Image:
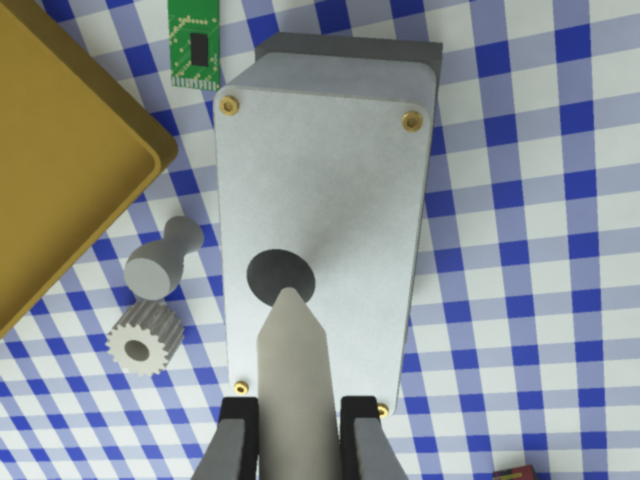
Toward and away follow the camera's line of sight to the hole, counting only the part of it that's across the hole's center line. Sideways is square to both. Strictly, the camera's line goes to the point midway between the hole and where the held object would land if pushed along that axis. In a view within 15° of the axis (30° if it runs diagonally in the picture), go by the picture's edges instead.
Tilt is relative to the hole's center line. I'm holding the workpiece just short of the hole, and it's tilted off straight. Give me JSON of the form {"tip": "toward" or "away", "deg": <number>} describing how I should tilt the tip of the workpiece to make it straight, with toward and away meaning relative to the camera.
{"tip": "away", "deg": 8}
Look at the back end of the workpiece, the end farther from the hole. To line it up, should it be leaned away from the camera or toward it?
Toward it
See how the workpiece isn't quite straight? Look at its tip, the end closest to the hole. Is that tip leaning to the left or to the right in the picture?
Left
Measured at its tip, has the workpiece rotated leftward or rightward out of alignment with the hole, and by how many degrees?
Leftward, 20°
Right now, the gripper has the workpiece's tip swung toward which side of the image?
Left
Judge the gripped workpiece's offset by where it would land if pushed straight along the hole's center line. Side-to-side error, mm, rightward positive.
4.0 mm
